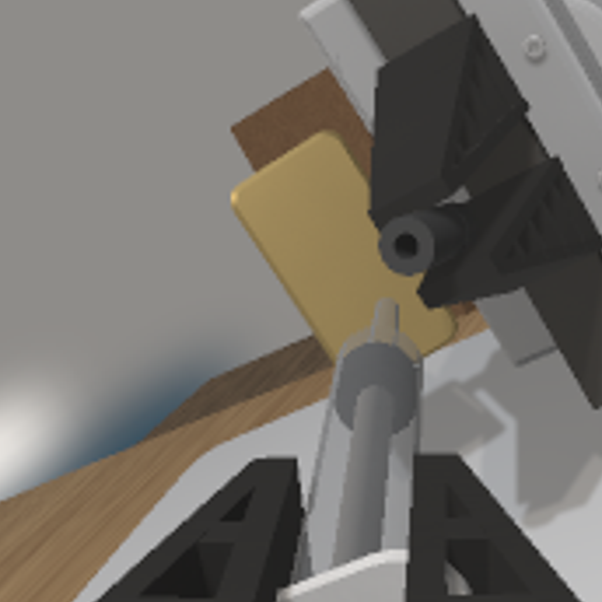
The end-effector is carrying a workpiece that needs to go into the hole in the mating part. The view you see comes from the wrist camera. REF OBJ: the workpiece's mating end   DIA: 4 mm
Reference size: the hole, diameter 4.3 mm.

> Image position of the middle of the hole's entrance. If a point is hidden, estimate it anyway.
[406, 246]

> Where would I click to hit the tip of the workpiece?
[387, 307]

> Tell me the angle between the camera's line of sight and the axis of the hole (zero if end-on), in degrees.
23

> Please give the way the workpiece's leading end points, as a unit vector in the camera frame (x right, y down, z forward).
[0.00, -0.49, 0.87]

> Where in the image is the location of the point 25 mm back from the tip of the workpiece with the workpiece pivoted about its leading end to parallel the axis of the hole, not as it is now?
[305, 351]

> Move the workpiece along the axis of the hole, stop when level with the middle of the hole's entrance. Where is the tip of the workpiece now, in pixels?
[435, 282]

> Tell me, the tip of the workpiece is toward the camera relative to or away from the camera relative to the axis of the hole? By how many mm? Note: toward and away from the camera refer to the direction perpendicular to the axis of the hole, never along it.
2.0 mm toward

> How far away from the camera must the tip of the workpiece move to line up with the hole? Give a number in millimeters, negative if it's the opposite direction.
+2.0

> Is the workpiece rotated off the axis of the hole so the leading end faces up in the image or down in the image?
up

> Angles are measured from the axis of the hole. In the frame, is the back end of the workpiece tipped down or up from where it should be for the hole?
down

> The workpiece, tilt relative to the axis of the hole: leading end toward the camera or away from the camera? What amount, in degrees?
13° away

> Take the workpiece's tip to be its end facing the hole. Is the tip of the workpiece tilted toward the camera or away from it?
away
